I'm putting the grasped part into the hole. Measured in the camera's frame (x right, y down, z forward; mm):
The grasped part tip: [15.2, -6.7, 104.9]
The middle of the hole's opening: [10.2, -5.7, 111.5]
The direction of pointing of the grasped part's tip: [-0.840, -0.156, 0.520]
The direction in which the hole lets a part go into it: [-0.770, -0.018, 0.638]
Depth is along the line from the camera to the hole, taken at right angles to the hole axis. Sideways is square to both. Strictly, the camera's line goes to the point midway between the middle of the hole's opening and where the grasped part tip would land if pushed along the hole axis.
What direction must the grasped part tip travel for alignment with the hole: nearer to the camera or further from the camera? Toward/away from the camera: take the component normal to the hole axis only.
Further
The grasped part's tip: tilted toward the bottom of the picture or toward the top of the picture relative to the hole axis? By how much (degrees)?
8.4° up
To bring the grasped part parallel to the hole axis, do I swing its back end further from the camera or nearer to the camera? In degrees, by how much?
7.4° nearer
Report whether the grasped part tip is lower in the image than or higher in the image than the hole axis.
Higher
